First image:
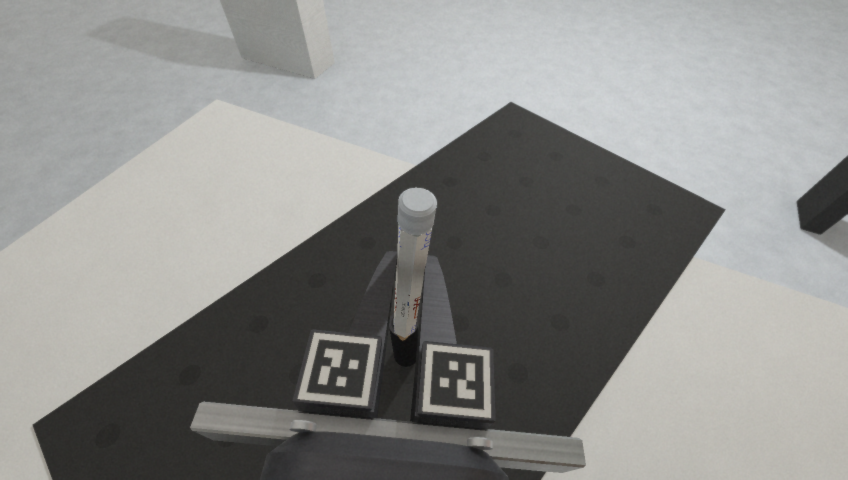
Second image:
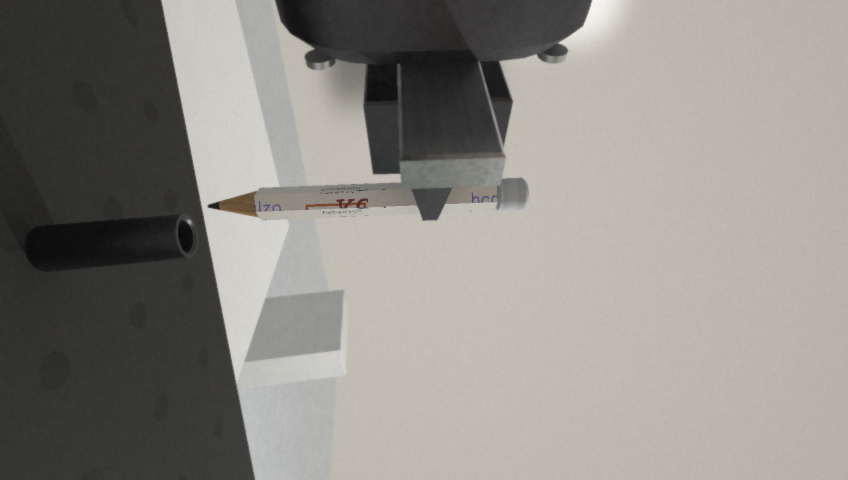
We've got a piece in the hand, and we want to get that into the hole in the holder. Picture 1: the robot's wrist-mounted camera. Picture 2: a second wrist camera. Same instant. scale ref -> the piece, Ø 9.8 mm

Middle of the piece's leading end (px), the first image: (402, 340)
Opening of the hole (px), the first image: (403, 322)
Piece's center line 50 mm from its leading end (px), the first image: (408, 286)
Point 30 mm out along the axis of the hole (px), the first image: (400, 292)
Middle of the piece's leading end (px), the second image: (208, 206)
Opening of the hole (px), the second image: (187, 235)
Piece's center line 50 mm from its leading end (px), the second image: (376, 199)
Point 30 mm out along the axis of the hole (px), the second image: (282, 227)
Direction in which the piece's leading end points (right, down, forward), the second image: [-1.00, 0.04, -0.03]
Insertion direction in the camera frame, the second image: [-0.99, 0.10, -0.10]
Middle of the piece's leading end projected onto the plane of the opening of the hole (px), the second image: (163, 209)
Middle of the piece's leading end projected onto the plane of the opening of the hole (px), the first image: (403, 350)
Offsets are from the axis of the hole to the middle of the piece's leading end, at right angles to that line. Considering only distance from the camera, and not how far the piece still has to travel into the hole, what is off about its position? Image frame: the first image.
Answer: It is too close to the camera
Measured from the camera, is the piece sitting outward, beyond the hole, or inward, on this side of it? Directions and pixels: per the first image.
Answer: Inward
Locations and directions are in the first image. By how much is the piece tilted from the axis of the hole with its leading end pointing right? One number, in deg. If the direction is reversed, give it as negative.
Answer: -5
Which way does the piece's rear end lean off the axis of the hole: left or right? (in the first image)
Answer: Right
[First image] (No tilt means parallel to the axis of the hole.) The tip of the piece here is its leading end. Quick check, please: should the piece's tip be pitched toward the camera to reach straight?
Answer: Yes
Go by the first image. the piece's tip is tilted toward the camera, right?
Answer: no
